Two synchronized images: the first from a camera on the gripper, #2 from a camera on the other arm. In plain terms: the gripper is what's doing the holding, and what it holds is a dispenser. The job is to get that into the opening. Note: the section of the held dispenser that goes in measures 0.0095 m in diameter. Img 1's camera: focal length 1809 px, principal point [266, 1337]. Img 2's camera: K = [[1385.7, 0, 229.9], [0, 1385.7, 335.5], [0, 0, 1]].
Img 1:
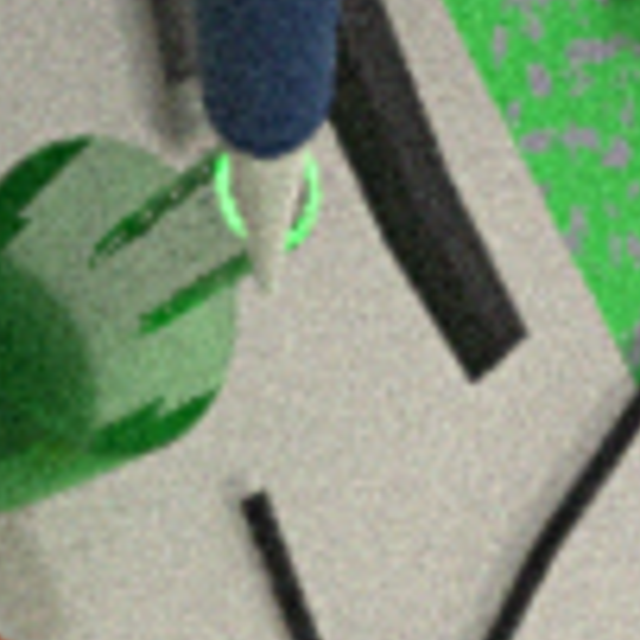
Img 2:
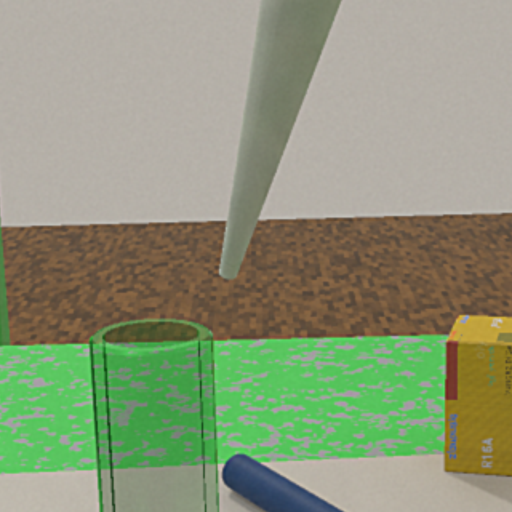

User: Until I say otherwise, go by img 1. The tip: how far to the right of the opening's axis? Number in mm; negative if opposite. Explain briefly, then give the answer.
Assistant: Tip at [266, 287], opening at [269, 186]
Gap along the axis ≈ 4.3 mm
Pushed straight in, it lands at [250, 295]
Its miss has a component of 18.4 px to the left
Scale that way ≈ 8.39 px/mm
Offset = 18.4 / 8.39 = 2.2 mm
So: -2.2
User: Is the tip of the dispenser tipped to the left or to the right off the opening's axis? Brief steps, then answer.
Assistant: Tip at [266, 287]
50 mm back along its center line: [266, 54]
If it were straight, that would be at [496, 153]
The difference has a component of 210.7 px to the left
At about 10.86 px/mm, that's 210.7 / 10.86 = 19.4 mm
Its back end leans asin(19.4 / 50) = 23° that way, so its tip points to the right
So: Right
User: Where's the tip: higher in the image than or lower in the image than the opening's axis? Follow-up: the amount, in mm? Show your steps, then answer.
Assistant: Tip at [266, 287], opening at [269, 186]
Gap along the axis ≈ 4.3 mm
Pushed straight in, it lands at [250, 295]
Its miss has a component of 111.2 px toward the bottom of the picture
Scale that way ≈ 10.37 px/mm
Offset = 111.2 / 10.37 = 10.7 mm
So: 10.7 mm lower
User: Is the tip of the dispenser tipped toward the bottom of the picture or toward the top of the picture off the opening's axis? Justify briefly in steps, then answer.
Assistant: Tip at [266, 287]
50 mm back along its center line: [266, 54]
If it were straight, that would be at [496, 153]
The difference has a component of 84.4 px toward the top of the picture
At about 14.01 px/mm, that's 84.4 / 14.01 = 6.0 mm
Its back end leans asin(6.0 / 50) = 7° that way, so its tip points toward the bottom of the picture
So: Down
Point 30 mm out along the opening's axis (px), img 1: [392, 100]
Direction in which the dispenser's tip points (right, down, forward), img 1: [0.00, -0.19, 0.98]
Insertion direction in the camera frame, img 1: [-0.39, -0.28, 0.88]
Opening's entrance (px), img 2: [151, 334]
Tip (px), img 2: [227, 274]
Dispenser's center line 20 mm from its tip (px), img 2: [271, 108]
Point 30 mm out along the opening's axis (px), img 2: [136, 36]
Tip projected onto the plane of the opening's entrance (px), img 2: [229, 313]
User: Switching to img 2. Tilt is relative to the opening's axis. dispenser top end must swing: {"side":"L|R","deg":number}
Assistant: {"side":"L","deg":14}
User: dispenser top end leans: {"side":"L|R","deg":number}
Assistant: {"side":"R","deg":14}
